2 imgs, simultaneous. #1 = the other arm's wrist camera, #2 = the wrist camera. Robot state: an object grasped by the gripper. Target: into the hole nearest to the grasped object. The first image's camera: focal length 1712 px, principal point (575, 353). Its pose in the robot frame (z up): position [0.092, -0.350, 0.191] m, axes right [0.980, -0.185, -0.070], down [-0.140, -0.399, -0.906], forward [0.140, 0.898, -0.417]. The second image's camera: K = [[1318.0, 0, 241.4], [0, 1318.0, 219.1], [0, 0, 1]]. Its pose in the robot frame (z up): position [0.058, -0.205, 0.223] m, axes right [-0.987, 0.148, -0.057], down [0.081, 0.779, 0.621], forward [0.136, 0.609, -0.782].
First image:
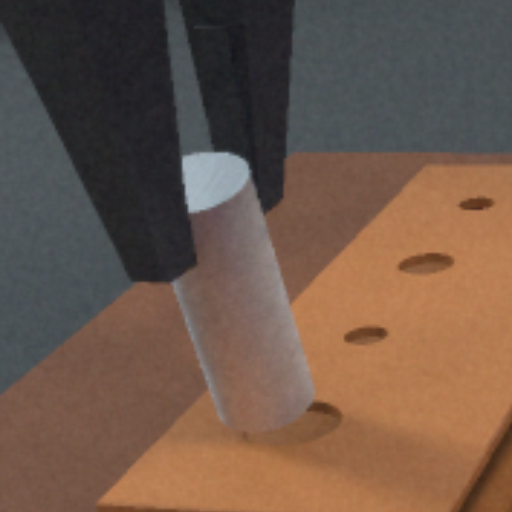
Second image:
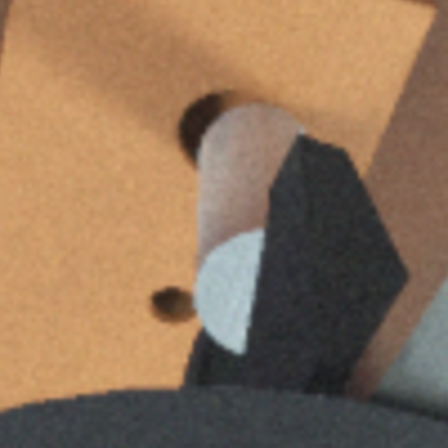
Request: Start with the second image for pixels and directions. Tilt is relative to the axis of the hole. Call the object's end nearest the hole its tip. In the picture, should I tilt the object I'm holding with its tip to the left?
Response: No
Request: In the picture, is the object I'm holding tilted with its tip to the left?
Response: Yes
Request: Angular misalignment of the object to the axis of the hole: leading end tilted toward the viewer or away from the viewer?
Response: Away
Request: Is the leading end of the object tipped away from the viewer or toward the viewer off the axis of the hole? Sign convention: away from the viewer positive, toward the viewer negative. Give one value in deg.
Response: +14.8
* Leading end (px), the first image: (266, 399)
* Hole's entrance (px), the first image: (292, 422)
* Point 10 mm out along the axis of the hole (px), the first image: (283, 366)
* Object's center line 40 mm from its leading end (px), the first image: (199, 193)
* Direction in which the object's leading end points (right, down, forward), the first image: [0.13, 0.76, 0.63]
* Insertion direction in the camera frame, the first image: [0.07, 0.91, 0.42]
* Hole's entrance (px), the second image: (232, 137)
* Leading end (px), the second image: (256, 157)
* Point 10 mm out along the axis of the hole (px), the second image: (227, 179)
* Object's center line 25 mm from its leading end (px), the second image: (261, 231)
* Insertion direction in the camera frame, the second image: [0.06, -0.62, 0.78]
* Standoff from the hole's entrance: 4.4 mm
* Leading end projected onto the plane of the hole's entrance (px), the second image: (257, 139)
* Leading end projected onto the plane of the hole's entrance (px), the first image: (270, 424)
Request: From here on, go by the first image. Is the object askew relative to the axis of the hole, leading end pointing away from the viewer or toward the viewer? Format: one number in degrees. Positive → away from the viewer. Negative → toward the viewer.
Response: +13.6
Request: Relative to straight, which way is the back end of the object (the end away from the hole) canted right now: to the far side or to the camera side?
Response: Camera side
